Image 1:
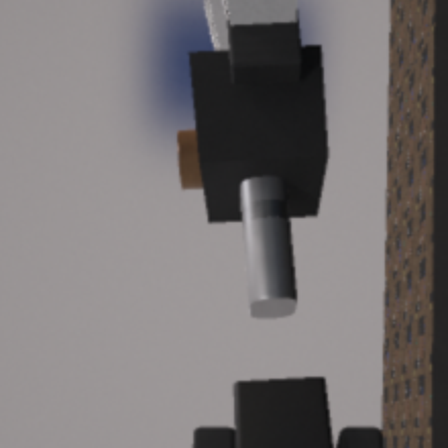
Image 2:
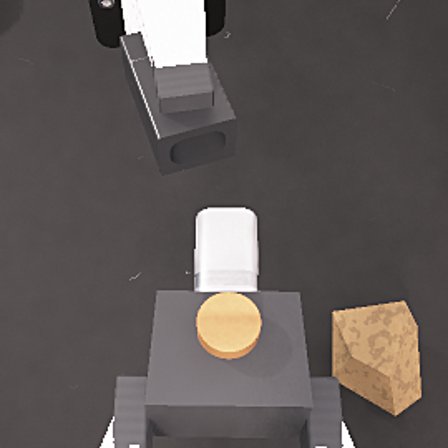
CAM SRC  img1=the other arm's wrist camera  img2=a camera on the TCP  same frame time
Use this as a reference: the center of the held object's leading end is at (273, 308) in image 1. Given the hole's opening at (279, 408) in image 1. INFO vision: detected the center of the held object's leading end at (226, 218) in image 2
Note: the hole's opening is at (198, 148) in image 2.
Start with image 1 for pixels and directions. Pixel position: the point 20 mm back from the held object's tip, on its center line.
(264, 203)
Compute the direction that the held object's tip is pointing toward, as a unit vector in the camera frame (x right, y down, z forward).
[0.07, 0.94, -0.32]
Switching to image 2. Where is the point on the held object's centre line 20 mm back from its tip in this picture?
(226, 304)
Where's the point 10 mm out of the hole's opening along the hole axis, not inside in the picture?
(212, 182)
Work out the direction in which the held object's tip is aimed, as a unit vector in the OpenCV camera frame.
[0.02, -0.88, 0.47]
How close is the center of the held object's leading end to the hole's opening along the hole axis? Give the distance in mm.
19.4 mm
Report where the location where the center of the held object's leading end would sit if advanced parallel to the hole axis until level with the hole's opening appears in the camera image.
(198, 148)
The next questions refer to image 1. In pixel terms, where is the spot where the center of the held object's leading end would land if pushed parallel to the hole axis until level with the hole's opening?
(280, 408)
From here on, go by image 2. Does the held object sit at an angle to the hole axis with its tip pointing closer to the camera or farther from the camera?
Farther
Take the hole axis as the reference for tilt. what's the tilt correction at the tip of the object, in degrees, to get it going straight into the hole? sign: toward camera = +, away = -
+5°
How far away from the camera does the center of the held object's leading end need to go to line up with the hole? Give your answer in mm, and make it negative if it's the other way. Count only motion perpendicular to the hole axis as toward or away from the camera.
-0.2
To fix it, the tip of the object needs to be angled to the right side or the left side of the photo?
It needs to be angled to the left side.
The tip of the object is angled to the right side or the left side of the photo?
It is angled to the right side.
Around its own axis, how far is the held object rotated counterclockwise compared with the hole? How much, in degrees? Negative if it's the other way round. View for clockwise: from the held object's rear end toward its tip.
0
